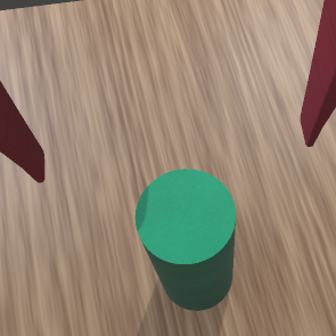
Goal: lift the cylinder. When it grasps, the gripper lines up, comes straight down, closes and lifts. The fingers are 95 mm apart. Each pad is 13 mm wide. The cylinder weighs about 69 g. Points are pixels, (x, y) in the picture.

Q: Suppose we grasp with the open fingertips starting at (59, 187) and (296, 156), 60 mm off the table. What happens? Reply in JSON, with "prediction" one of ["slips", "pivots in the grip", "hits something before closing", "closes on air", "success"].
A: {"prediction": "closes on air"}
